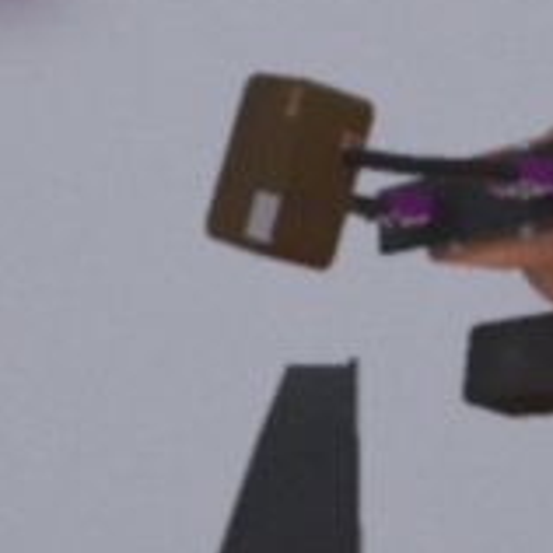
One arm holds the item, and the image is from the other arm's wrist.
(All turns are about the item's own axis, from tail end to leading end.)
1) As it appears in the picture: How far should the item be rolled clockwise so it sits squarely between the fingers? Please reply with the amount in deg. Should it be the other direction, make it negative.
-18
